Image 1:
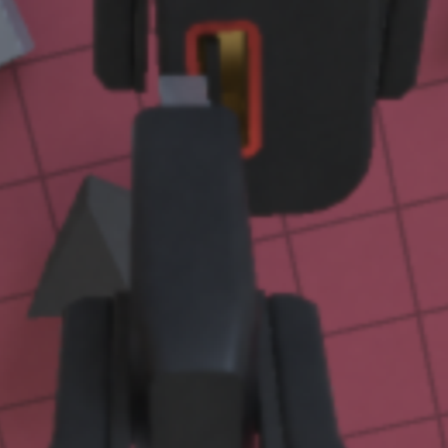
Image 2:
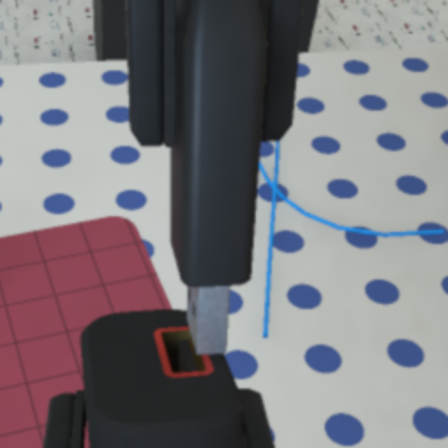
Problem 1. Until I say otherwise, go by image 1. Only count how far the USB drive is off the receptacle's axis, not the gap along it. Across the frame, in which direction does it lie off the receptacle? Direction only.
left
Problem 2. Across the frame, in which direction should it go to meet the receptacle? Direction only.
right
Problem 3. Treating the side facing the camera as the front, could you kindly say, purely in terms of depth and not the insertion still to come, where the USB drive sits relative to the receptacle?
Behind it
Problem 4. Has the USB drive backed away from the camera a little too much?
Yes
